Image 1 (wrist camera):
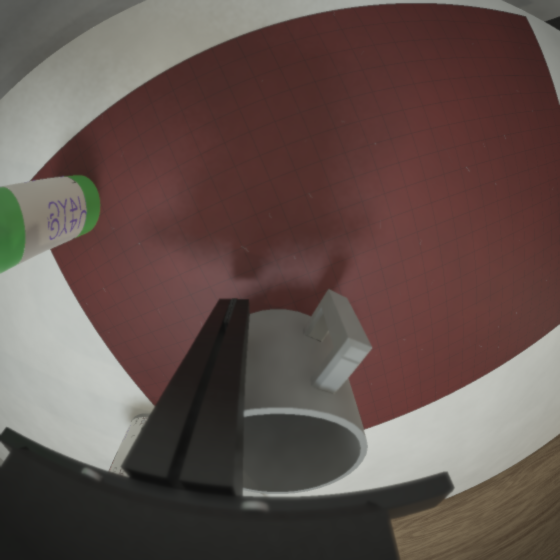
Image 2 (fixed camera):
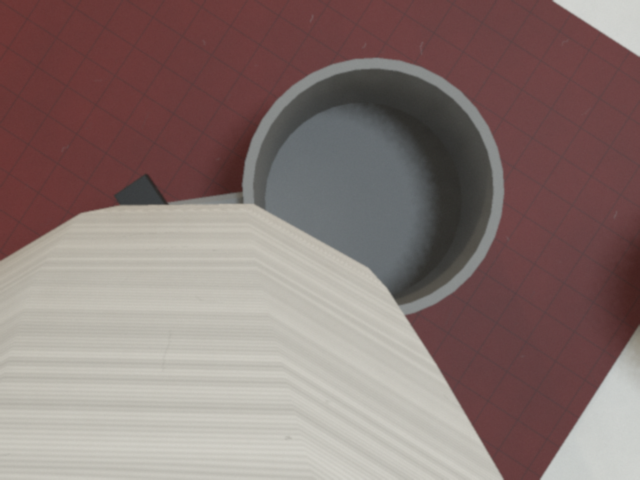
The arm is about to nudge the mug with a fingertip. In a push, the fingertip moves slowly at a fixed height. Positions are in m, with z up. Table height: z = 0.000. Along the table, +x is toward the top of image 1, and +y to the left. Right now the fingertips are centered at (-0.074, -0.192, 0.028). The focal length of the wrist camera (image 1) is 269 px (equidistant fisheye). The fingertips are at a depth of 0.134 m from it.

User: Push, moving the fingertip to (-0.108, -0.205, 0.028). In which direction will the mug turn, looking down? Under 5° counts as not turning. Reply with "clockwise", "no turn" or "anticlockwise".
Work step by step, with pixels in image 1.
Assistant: The push goes from (235, 305) to (263, 358).
In image 1, it goes mostly down.
The center of mass is at (282, 391). Projected to the push's height, it's at (281, 385).
The push's line passes through the center of mass.
Pushing down, through the center of mass, slides it with almost no turn.
Answer: no turn

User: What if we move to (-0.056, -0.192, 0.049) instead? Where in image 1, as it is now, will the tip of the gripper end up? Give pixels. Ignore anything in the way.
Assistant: (224, 290)

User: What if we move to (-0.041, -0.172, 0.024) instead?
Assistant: (191, 240)

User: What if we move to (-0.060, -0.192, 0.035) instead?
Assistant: (230, 286)

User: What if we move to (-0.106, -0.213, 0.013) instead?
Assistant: (277, 340)

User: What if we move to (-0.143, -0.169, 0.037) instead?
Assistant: (206, 408)

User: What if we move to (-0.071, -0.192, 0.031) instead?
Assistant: (233, 302)
